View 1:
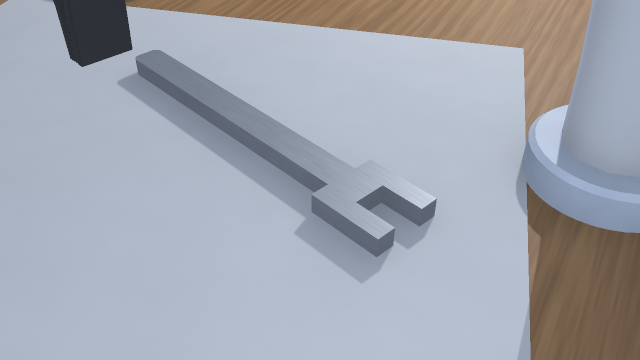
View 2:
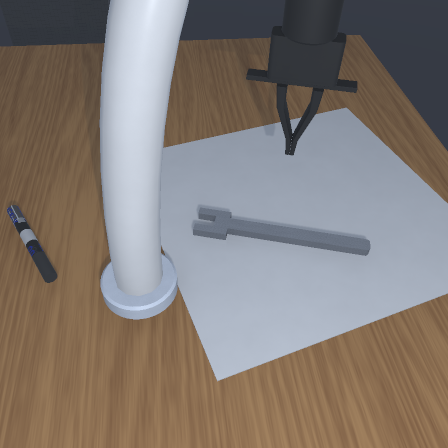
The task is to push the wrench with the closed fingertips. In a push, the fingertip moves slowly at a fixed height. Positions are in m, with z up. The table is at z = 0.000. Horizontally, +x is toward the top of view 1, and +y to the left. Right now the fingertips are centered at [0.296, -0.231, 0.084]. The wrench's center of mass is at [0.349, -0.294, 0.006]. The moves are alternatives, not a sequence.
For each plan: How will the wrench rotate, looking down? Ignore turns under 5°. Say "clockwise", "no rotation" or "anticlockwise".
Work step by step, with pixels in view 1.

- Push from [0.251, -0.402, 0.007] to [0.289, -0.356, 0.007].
Center of mass: [265, 136]
Path: [492, 257] to [384, 203]
Looking along the push, its line passes 0.006 m left of the center of mass.
The fingertip meets that side 47° from head-on, so it slides along it, and the force ends up near the center of mass.
Answer: no rotation

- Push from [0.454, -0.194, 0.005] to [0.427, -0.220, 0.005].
Center of mass: [265, 136]
Path: [133, 52] to [162, 71]
The line of the push goes through the center of mass.
That leaves almost no lever to turn it.
Answer: no rotation
